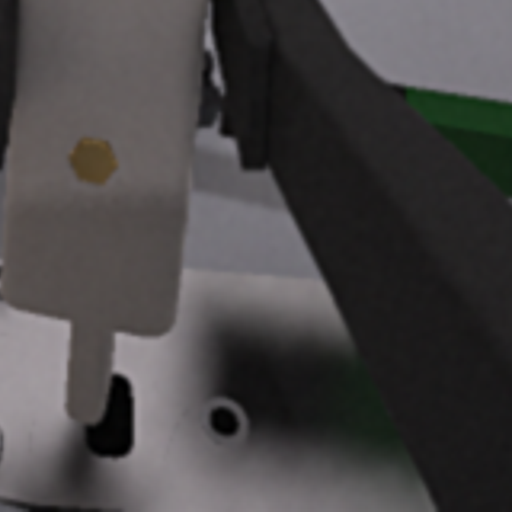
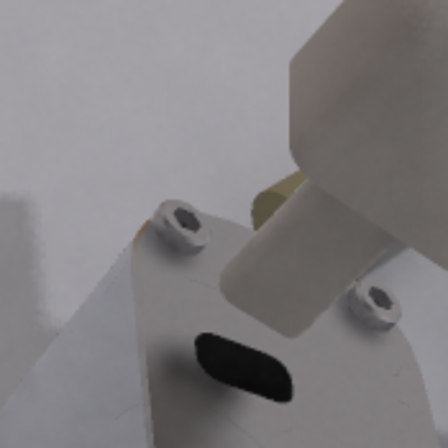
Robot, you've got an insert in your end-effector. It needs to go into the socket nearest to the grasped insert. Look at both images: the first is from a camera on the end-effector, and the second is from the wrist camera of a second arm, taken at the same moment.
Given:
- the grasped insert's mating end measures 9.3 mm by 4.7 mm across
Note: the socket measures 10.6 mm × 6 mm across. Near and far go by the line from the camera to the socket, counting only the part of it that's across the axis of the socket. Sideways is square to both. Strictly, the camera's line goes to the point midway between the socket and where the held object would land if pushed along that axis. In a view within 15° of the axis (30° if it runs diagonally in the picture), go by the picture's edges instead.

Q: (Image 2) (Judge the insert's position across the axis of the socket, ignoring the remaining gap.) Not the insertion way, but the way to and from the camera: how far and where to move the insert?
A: 1.7 mm closer to the camera
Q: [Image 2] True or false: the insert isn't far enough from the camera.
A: False
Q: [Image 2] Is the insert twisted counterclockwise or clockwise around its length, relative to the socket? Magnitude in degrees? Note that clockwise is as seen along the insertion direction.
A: 11° clockwise
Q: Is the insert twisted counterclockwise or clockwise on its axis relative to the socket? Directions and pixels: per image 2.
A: Clockwise
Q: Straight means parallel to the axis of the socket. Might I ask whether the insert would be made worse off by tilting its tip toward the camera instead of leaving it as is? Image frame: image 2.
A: Yes
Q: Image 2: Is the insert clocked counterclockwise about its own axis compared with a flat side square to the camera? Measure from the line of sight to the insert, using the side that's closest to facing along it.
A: Yes
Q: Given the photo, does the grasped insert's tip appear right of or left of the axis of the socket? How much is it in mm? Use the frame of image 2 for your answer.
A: 2.8 mm left
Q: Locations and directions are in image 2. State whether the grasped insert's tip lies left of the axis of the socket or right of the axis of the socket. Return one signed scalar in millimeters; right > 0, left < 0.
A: -2.8
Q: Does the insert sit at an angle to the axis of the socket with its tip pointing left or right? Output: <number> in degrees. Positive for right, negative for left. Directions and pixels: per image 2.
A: -3
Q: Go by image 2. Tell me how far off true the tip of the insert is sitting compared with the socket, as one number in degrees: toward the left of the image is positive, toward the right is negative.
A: 3°
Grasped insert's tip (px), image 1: (89, 388)
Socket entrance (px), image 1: (109, 412)
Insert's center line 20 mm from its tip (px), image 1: (101, 237)
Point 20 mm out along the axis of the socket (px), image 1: (125, 276)
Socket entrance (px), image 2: (244, 367)
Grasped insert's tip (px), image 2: (258, 305)
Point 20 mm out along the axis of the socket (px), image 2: (373, 222)
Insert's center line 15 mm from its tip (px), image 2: (364, 196)
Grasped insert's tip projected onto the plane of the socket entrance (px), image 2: (229, 339)
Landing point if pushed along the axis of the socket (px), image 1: (85, 422)
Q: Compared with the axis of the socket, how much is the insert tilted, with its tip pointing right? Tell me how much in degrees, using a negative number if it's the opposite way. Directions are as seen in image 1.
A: 2
